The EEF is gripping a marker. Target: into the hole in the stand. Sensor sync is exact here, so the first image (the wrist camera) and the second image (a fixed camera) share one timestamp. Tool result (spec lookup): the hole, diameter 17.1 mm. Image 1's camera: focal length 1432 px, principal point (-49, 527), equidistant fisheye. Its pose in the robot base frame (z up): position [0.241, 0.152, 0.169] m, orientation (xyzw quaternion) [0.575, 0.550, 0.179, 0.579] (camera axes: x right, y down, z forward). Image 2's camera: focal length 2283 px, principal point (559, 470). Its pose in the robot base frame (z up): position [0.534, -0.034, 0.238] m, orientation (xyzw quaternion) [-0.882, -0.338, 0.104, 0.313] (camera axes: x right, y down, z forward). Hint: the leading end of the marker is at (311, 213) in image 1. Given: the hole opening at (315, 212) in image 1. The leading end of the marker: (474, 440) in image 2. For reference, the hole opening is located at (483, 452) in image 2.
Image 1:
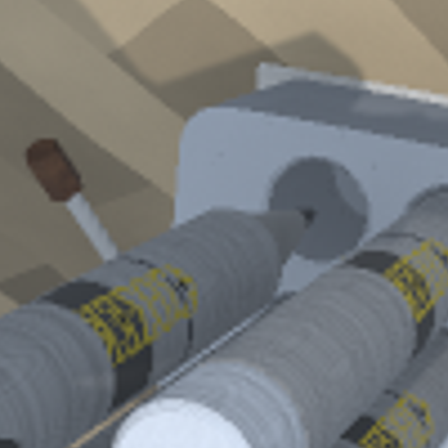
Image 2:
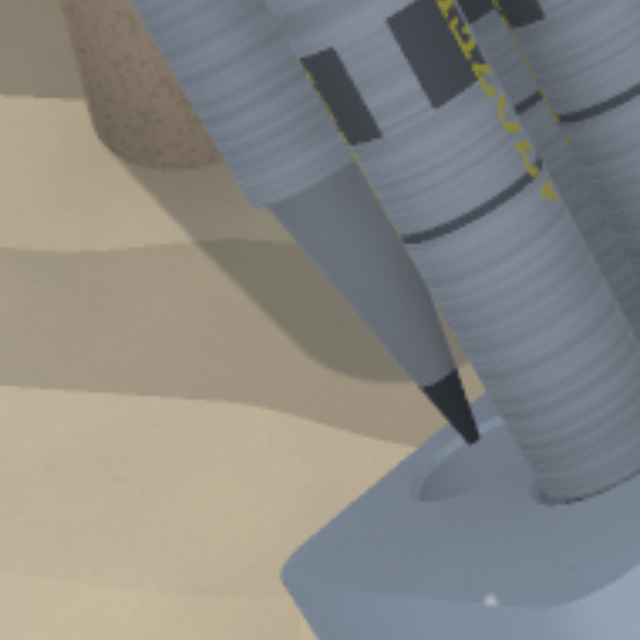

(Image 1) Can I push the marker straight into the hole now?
Yes. It's lined up and straight, so guide it straight in.
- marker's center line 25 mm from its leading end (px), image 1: (255, 247)
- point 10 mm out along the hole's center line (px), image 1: (295, 224)
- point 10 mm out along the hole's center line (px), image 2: (440, 377)
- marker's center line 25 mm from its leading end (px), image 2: (363, 248)
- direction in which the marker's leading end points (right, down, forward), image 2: [0.46, 0.82, 0.35]
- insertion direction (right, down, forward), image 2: [0.46, 0.82, 0.34]
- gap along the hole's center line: 2 mm
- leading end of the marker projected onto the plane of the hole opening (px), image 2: (481, 453)
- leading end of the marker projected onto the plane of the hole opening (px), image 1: (315, 211)

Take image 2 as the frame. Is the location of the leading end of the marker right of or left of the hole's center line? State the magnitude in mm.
0 mm
